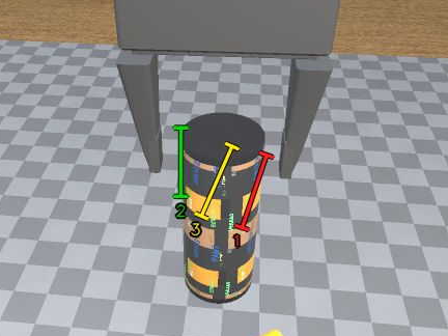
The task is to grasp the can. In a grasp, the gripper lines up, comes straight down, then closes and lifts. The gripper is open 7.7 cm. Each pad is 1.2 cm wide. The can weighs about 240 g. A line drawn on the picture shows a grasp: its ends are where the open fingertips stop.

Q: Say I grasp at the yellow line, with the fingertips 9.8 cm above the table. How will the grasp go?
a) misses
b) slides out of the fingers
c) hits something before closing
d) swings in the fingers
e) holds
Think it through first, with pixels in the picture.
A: Open fingertips: (201, 216) and (232, 146)
Way in: clear.
The fingers overlap it by 3.6 cm from their tips.
Width at the pads: 5.2 cm
Once gripped, the pads press on it head-on.
Weight: about 240 g
Center of mass: (220, 213), 0.3 cm horizontally from the middle of where it's gripped
The pads can hold that.
Answer: e
